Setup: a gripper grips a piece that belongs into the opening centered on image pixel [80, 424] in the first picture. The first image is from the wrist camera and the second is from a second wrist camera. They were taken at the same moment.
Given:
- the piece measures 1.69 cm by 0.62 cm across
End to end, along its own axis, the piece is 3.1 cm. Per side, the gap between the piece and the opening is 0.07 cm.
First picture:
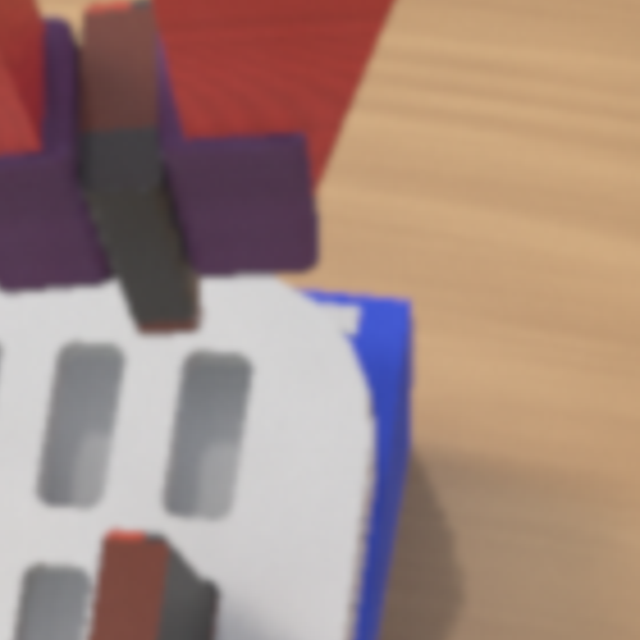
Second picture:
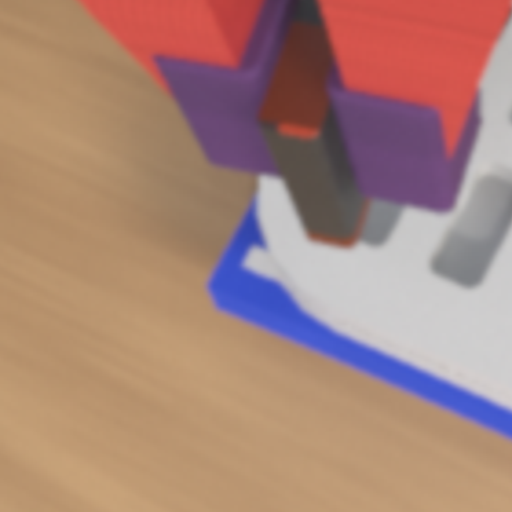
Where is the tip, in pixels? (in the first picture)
[167, 250]

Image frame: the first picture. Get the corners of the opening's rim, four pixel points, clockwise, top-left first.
[59, 340], [128, 344], [102, 510], [32, 505]

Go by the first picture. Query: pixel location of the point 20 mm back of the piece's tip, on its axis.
[139, 154]

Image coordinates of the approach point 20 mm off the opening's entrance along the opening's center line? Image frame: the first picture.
[32, 368]

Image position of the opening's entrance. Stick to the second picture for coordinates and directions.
[480, 223]

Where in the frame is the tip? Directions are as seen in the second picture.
[350, 179]

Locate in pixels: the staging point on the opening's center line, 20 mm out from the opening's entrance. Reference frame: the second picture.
[487, 160]

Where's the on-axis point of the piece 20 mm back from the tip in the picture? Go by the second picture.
[327, 103]

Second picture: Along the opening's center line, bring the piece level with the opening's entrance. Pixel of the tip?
[360, 255]

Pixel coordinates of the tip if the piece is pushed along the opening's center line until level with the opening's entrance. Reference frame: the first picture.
[209, 335]

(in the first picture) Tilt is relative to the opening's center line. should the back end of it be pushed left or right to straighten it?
left

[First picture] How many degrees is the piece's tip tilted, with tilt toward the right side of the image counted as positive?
-3.4°

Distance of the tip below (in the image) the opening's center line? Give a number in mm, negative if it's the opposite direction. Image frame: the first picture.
-9.2

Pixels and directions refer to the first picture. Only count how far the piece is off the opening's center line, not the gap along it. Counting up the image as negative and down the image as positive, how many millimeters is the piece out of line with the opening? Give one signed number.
-9.2 mm

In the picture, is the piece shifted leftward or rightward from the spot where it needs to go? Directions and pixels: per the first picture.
It's shifted rightward.

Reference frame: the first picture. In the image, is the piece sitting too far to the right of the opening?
Yes

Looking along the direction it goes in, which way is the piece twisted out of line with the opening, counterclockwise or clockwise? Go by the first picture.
It's twisted 9.6° counterclockwise out of line.

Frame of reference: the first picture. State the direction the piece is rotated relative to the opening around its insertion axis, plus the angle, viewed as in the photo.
counterclockwise, 9.6°

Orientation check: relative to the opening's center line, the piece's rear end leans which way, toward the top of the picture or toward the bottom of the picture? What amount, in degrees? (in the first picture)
2.2° up

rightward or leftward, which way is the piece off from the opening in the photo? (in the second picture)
leftward
